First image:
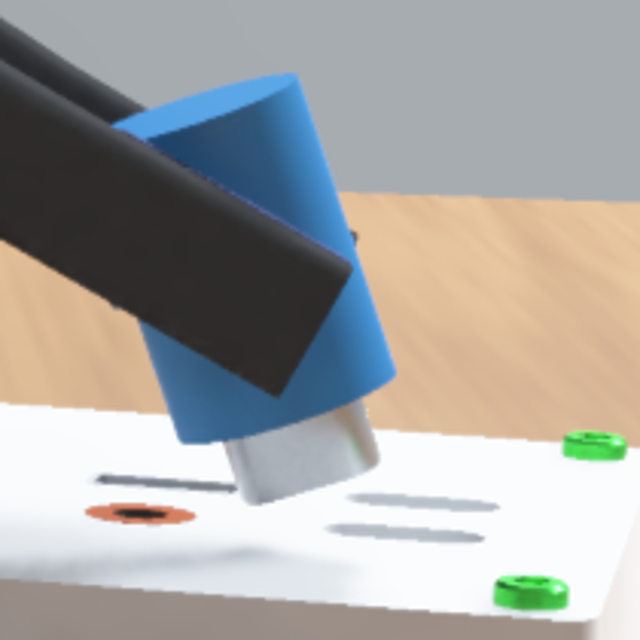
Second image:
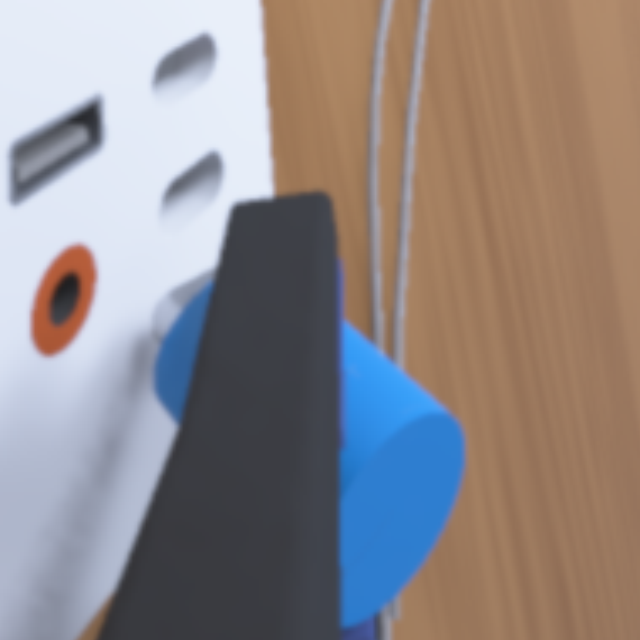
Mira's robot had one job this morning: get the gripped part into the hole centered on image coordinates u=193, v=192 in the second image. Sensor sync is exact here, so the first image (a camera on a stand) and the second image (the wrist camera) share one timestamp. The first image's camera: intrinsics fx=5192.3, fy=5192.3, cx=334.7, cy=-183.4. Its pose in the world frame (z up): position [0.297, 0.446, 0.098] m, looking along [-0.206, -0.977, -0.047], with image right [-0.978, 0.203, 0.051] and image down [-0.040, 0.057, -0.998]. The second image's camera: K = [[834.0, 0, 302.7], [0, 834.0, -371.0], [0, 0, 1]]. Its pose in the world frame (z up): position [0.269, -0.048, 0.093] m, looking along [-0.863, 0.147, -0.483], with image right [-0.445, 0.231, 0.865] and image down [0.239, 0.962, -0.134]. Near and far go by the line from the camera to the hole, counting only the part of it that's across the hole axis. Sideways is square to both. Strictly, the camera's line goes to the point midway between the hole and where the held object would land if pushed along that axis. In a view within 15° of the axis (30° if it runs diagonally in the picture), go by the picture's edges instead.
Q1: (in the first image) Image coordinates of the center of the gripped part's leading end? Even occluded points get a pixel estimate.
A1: (313,483)
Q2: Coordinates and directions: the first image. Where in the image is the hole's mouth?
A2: (404,533)
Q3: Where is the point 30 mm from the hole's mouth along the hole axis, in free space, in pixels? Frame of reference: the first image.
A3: (422,170)
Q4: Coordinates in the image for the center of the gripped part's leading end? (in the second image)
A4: (194,298)
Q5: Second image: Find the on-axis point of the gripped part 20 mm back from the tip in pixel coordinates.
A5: (305,416)
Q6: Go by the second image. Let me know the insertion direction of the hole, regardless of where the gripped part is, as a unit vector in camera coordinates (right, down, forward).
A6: [-0.87, 0.13, 0.48]
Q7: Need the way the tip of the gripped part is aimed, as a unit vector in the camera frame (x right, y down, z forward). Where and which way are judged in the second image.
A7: [-0.64, 0.04, 0.77]
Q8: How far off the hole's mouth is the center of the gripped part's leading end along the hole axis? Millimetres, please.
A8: 5 mm
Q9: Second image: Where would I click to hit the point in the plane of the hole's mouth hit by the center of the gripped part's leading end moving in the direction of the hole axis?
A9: (161,287)
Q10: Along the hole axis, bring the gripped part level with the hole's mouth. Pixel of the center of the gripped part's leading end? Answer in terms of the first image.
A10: (310,543)
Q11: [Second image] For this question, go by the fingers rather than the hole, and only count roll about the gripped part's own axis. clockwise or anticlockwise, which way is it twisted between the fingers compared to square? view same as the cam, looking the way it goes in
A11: clockwise
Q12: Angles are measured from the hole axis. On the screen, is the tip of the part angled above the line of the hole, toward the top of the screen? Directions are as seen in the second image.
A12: Yes
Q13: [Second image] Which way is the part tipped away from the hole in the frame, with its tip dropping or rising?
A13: rising
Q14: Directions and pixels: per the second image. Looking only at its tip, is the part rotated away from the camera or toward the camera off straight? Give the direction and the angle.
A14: Away from the camera, 13°
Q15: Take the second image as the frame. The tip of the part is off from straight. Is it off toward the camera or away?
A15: away
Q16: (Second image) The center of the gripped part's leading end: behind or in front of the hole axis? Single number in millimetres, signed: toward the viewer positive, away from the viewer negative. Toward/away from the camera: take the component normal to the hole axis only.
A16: +2
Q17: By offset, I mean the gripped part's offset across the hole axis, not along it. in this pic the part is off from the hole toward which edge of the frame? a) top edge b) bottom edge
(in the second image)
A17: b
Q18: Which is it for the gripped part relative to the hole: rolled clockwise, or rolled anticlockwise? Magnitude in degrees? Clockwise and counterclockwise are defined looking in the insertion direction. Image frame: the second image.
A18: 0°
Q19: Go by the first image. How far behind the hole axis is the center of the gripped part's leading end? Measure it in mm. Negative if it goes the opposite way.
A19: -6
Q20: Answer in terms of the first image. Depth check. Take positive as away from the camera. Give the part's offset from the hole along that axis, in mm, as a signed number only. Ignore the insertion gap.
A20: -6
